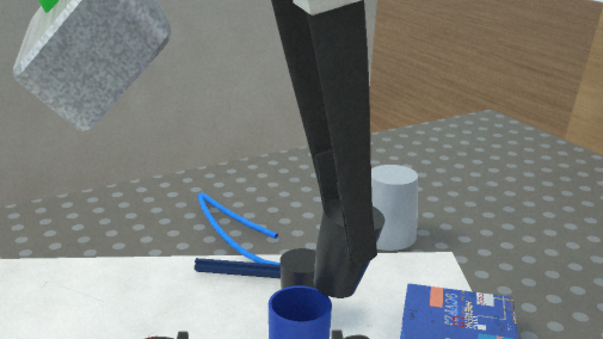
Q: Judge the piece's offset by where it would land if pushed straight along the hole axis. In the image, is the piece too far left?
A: No

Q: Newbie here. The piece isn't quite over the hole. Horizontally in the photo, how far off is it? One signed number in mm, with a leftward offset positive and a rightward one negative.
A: -14.1 mm

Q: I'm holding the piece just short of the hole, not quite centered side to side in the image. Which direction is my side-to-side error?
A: Rightward.

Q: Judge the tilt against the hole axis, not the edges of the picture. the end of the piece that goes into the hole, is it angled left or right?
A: left

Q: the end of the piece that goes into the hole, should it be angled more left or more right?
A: right

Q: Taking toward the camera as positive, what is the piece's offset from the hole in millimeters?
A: -12.0 mm

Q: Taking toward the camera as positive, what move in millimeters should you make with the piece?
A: 12.0 mm
